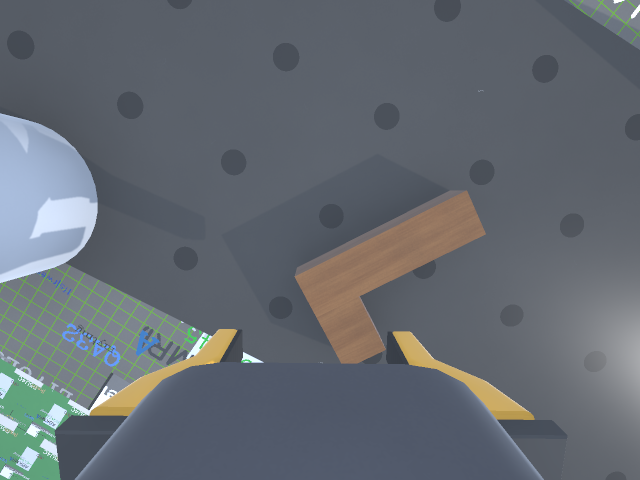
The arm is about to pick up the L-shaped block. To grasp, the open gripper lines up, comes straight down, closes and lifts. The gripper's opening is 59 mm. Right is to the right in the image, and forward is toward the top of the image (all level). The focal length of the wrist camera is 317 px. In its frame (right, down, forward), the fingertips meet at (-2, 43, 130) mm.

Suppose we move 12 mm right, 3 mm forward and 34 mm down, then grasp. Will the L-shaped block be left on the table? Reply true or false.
false

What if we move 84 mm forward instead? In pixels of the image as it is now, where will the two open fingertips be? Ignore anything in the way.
(234, 130) and (393, 133)

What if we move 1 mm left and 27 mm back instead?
(242, 404) and (381, 405)

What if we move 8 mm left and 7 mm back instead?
(224, 359) and (367, 361)

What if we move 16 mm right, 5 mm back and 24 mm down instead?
(287, 329) and (408, 331)

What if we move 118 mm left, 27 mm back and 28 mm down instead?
(24, 368) and (141, 369)
